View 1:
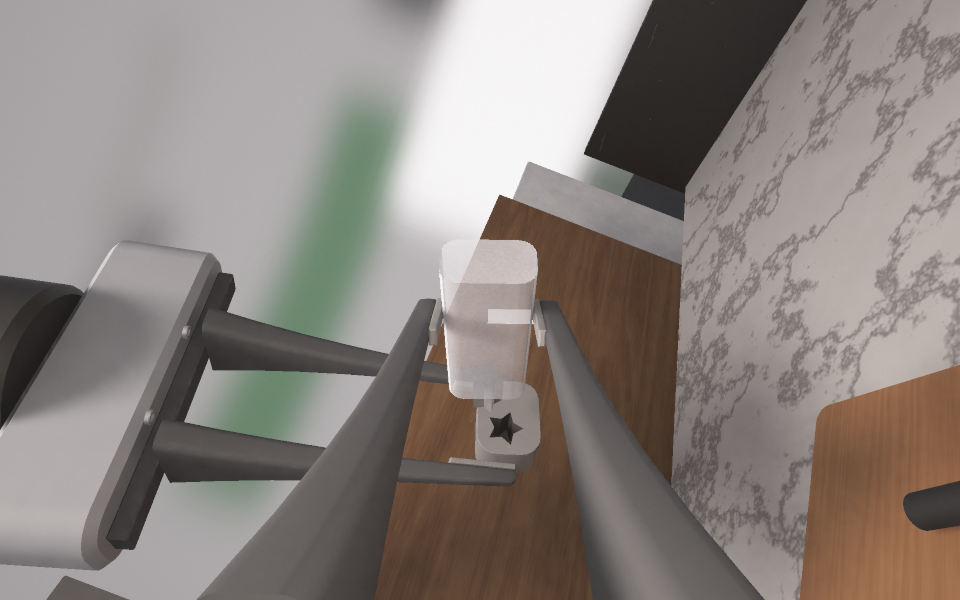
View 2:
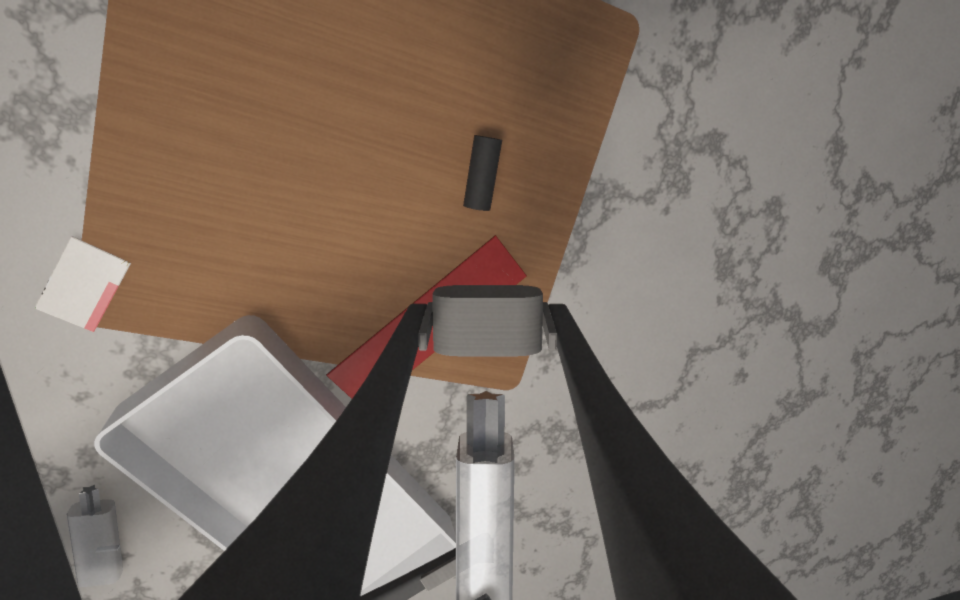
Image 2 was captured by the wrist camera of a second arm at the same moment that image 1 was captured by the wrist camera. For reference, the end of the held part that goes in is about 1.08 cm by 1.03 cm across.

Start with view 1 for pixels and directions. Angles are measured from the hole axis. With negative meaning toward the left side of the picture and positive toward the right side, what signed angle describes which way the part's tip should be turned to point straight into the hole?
-3.5°

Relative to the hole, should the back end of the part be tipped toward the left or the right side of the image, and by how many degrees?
Toward the right side, 3.5 degrees

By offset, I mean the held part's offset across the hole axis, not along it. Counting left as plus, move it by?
-8.2 mm

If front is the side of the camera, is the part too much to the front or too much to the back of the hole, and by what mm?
Too much to the back, 3.3 mm.

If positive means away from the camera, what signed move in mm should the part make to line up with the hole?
-3.3 mm

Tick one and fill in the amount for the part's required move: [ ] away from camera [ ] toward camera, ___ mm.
Toward camera, 3.3 mm
